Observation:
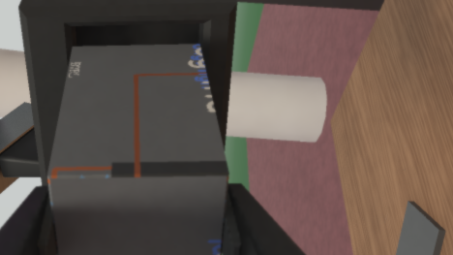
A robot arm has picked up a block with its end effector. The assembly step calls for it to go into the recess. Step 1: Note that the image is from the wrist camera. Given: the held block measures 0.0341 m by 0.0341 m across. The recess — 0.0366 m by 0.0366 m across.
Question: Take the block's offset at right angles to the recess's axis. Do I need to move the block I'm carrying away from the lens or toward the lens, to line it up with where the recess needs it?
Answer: I need to move it toward the lens.
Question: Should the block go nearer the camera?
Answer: Yes
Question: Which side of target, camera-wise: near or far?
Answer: Far.
